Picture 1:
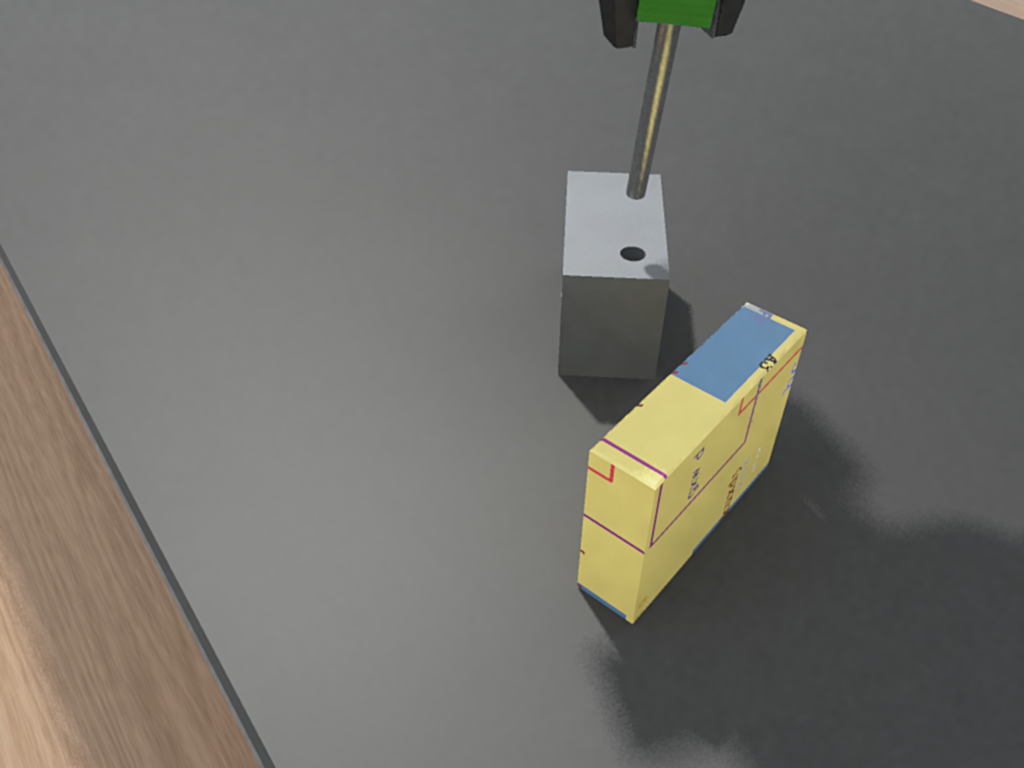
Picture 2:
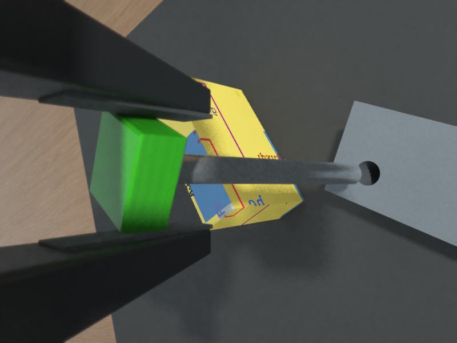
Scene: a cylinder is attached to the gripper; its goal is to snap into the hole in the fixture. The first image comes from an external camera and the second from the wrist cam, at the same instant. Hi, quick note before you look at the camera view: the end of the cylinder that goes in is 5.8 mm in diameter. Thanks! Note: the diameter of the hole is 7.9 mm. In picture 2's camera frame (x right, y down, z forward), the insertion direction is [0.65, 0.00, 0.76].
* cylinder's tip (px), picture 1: (635, 192)
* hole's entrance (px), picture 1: (632, 253)
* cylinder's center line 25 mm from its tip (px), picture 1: (649, 123)
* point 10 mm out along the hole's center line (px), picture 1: (636, 226)
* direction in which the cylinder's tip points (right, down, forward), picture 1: [-0.04, 0.57, 0.82]
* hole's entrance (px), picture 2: (367, 173)
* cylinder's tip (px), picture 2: (352, 173)
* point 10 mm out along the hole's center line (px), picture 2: (355, 173)
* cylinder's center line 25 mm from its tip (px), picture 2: (289, 172)
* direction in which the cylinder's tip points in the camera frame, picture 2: [0.79, 0.02, 0.62]
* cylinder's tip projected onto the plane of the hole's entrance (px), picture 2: (377, 173)
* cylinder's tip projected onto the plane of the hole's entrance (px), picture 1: (629, 248)
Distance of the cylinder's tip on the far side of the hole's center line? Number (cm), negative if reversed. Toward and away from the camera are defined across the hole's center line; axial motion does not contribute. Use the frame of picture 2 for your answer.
-0.31
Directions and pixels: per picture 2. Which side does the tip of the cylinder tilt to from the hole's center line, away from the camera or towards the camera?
towards
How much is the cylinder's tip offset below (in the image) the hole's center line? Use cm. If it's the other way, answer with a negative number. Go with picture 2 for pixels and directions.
0.02
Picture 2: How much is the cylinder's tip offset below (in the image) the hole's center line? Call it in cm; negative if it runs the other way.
0.02
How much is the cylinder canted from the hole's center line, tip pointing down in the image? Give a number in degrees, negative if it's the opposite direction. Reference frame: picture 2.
1
